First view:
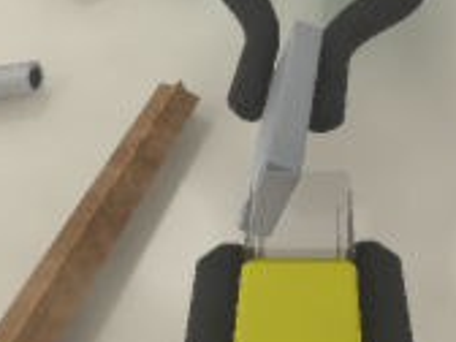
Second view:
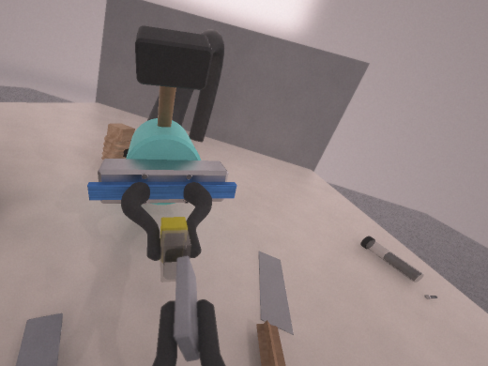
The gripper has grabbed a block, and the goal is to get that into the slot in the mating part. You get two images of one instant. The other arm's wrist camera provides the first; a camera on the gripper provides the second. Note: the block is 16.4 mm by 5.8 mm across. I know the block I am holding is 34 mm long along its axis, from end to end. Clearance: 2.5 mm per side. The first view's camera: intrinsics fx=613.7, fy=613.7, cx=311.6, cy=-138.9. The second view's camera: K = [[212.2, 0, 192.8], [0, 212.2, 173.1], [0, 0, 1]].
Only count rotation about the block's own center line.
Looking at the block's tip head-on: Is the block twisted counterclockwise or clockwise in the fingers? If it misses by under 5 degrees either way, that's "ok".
Clockwise
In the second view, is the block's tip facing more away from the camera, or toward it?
Away
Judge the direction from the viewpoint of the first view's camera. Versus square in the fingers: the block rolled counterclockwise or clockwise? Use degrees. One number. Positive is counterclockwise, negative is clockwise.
-13
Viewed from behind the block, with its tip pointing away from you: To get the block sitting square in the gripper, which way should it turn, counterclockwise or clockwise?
Clockwise
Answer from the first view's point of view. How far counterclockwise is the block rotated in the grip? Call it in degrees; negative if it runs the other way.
-13
